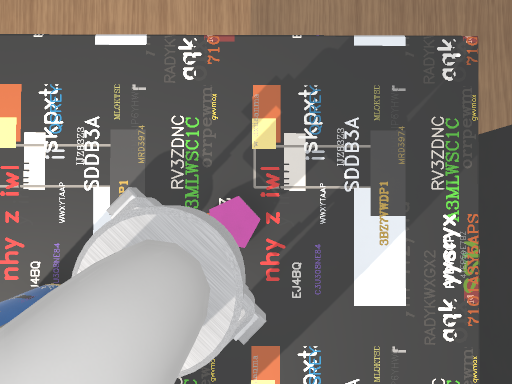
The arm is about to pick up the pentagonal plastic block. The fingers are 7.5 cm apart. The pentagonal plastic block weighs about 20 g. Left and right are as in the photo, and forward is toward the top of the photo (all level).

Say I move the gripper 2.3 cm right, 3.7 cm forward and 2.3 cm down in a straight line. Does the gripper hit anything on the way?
No.
